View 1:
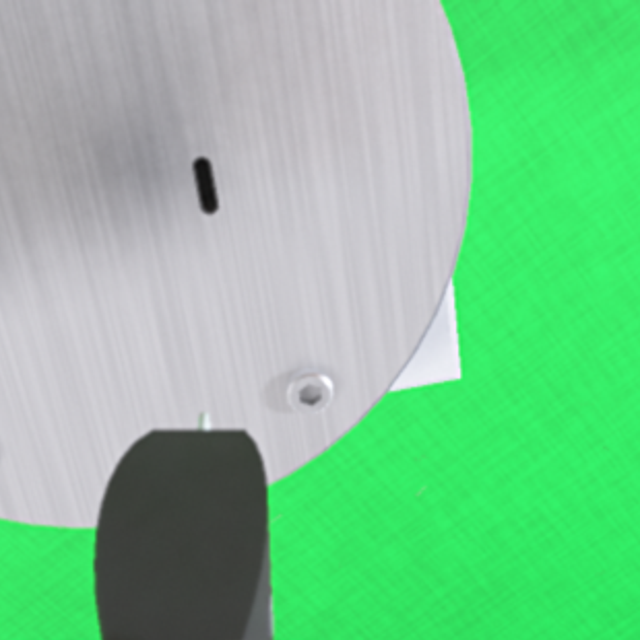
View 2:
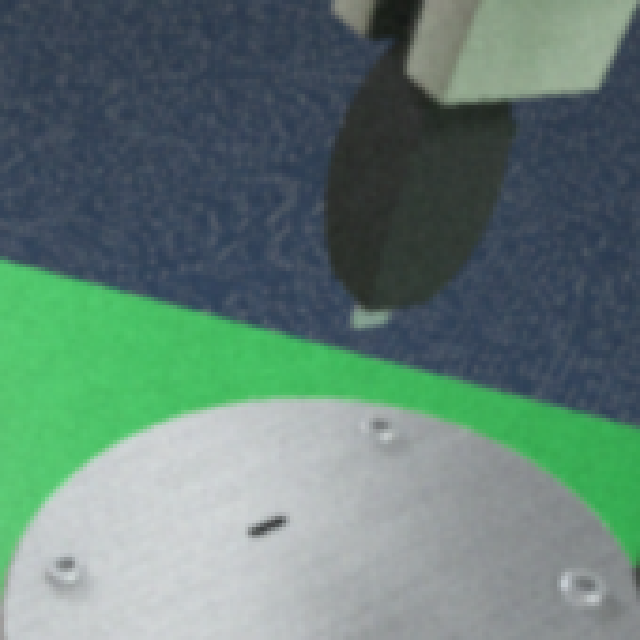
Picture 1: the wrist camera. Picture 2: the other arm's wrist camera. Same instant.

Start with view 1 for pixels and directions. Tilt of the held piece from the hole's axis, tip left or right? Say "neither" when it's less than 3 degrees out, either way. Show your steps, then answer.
Tip at (205, 433)
20 mm back along its center line: (188, 589)
If it were straight, that would be at (224, 563)
The difference has a component of 40.6 px left
At about 13.17 px/mm, that's 40.6 / 13.17 = 3.1 mm
Its back end leans asin(3.1 / 20) = 9° that way, so its tip points right
Answer: Right

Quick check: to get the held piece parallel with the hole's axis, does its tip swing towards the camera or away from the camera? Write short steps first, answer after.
Tip at (205, 433)
20 mm back along its center line: (188, 589)
If it were straight, that would be at (224, 563)
The difference has a component of 22.3 px away from the camera
At about 10.69 px/mm, that's 22.3 / 10.69 = 2.1 mm
Its back end leans asin(2.1 / 20) = 6° that way, so its tip points towards the camera
Answer: Away

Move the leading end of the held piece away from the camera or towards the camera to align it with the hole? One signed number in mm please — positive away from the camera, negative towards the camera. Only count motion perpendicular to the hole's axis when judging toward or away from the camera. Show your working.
View 1: tip at (205, 433), hole at (205, 186)
View 2: tip at (369, 323), hole at (267, 526)
Let g be the gap along the axis, d the offset away from view 1's camera, and s the offset to the right in view 1
s ≈ -3.9 mm
In view 1 it looks 20.3 mm out along the axis: 0.34 g + 0.94 d + 0.04 s = 20.3
In view 2 it looks 23.9 mm out along the axis: 0.74 g + 0.38 d + 0.55 s = 23.9
Solving: g = 29.5 mm, d = 11.1 mm
Answer: -11.1

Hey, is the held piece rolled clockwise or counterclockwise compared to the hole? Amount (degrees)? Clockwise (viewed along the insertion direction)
7 degrees clockwise

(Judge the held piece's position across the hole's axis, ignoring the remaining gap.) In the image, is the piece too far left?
Yes

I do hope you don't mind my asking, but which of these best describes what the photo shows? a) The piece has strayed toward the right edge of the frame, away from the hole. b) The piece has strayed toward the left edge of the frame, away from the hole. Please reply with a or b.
b
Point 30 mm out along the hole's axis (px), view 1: (232, 314)
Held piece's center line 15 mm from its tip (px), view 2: (402, 213)
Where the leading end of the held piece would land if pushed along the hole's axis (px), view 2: (354, 512)
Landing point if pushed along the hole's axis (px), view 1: (184, 294)

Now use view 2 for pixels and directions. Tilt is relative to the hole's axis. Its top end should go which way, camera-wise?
Away from the camera.

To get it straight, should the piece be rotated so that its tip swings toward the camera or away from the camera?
Toward the camera

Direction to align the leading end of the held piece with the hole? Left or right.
Left

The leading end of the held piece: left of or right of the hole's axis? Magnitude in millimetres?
11.2 mm right

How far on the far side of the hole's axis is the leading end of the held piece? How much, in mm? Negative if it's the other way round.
3.6

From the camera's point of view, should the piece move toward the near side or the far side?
Toward the near side.
